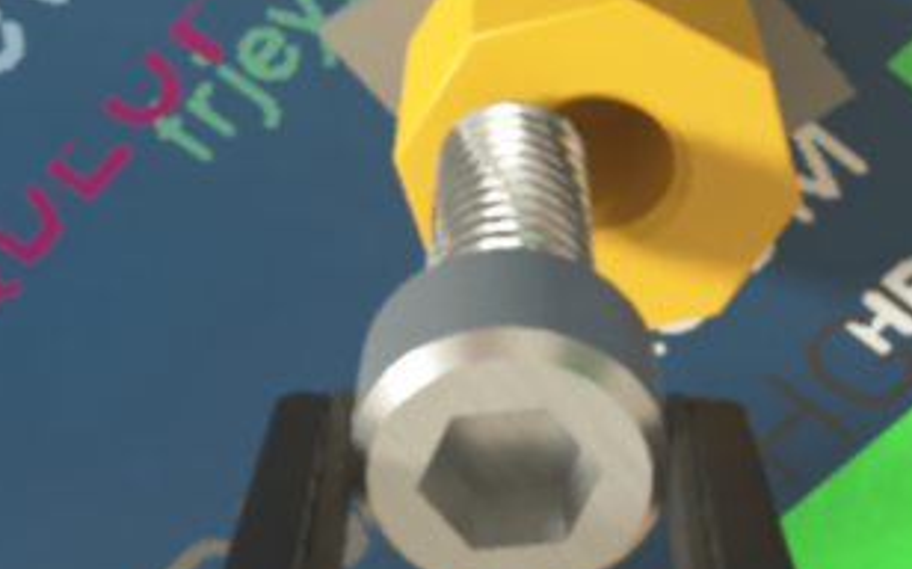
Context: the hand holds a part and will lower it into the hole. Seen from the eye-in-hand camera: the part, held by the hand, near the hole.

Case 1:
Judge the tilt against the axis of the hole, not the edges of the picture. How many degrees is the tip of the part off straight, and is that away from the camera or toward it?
3°, away from the camera
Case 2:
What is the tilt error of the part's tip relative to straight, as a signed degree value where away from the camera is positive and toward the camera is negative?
+3°
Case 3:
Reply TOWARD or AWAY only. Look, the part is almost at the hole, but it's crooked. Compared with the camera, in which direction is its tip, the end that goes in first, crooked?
AWAY
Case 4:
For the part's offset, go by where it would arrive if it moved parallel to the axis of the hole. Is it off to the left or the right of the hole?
left
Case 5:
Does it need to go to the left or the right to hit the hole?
right
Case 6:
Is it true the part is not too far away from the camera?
Yes
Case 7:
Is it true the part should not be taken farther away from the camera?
No
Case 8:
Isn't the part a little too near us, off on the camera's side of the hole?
Yes
